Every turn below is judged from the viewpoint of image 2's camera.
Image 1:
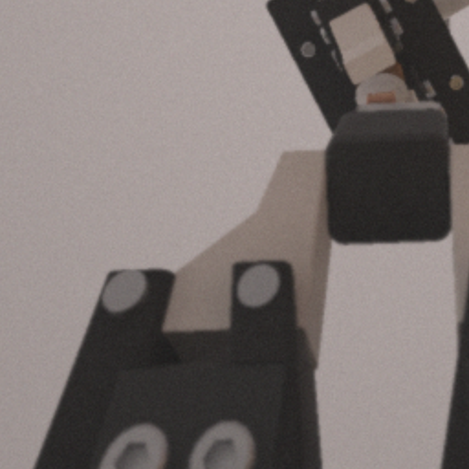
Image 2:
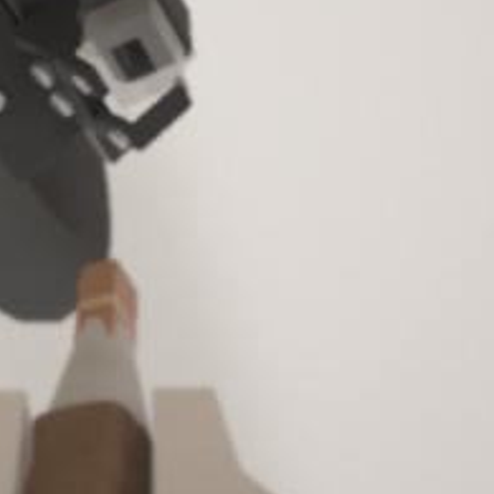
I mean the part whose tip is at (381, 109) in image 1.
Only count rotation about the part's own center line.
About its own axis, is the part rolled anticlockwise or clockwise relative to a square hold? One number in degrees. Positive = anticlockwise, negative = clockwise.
21.6
